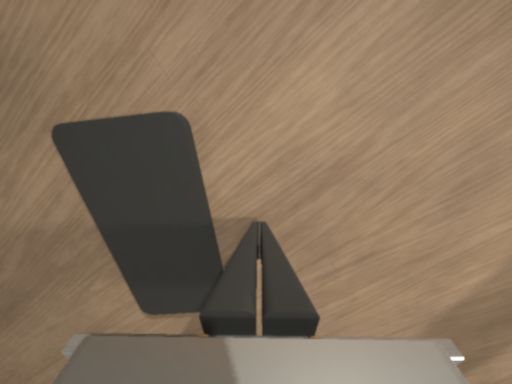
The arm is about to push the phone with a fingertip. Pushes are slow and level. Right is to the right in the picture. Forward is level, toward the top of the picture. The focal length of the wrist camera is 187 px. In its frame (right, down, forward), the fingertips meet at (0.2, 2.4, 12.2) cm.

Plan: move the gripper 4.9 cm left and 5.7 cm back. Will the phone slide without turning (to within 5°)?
No.

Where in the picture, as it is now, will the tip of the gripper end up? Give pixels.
(196, 289)

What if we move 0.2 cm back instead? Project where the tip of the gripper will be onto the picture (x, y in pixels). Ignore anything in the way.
(259, 230)
